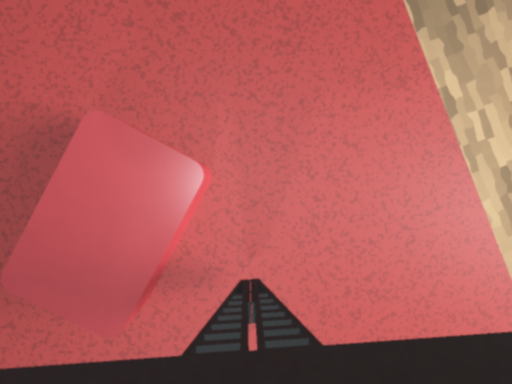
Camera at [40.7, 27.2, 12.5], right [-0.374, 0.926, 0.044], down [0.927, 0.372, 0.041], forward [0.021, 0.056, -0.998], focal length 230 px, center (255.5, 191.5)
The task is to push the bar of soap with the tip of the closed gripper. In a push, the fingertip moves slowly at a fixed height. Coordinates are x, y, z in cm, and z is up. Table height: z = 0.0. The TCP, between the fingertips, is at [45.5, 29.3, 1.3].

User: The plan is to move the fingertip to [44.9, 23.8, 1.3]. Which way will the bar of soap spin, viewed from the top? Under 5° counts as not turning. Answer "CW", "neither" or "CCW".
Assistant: neither
